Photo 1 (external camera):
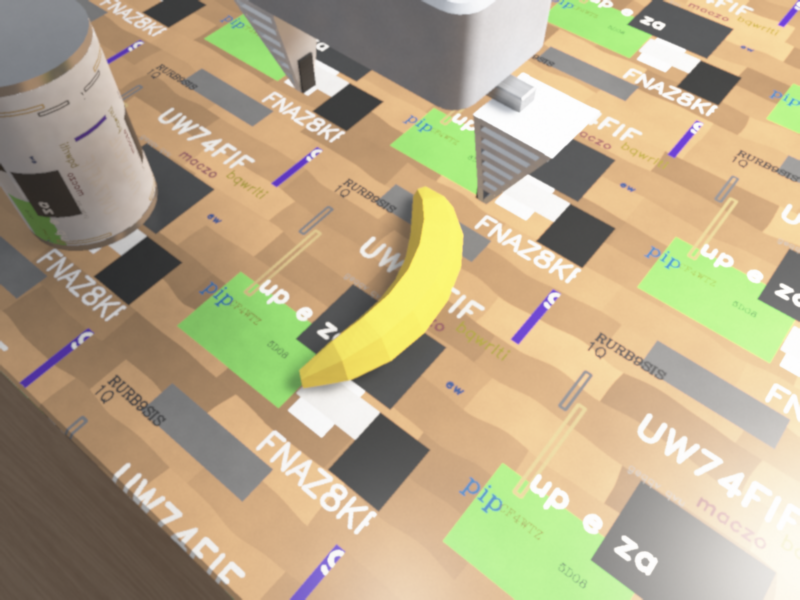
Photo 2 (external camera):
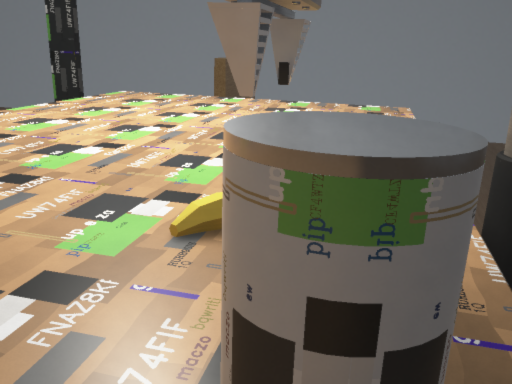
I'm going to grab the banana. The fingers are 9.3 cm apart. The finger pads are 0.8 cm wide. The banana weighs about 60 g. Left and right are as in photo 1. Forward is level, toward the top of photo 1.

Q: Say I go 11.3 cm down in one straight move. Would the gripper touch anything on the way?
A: Yes.
